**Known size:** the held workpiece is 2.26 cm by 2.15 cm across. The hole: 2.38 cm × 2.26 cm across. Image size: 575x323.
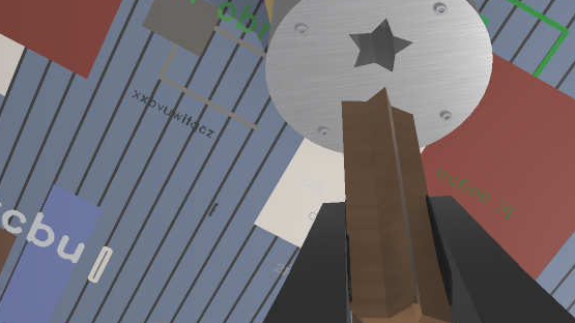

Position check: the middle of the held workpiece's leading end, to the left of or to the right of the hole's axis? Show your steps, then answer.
Tip at (373, 114), hole at (379, 47)
Gap along the axis ≈ 39.4 mm
Pushed straight in, it lands at (365, 44)
Its miss has a component of 12.6 px to the left
Scale that way ≈ 2.78 px/mm
Offset = 12.6 / 2.78 = 4.5 mm
So: Left
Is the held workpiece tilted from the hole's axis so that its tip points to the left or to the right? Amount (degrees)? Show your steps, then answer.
Tip at (373, 114)
50 mm back along its center line: (388, 244)
If it were straight, that would be at (388, 246)
The difference has a component of 0.5 px to the left
At about 4.15 px/mm, that's 0.5 / 4.15 = 0.1 mm
Its rear end leans asin(0.1 / 50) = 0° that way
So: 0°
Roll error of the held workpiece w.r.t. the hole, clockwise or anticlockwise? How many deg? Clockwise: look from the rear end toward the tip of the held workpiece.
Clockwise, 5°
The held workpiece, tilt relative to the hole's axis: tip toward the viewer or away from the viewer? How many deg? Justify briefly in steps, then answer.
Tip at (373, 114)
50 mm back along its center line: (388, 244)
If it were straight, that would be at (388, 246)
The difference has a component of 1.7 px toward the viewer
At about 2.64 px/mm, that's 1.7 / 2.64 = 0.6 mm
Its rear end leans asin(0.6 / 50) = 1° that way, so its tip points away from the viewer
So: Away, 1°
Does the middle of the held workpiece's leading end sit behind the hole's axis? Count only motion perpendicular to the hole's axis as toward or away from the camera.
No
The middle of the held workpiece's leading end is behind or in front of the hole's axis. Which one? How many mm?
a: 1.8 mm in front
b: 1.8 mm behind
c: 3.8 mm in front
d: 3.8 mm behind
a
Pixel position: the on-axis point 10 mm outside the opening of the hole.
(381, 63)
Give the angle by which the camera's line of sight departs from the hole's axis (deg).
34°
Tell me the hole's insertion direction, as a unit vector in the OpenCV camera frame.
[0.00, -0.60, 0.80]
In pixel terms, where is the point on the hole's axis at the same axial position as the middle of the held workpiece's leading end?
(389, 117)
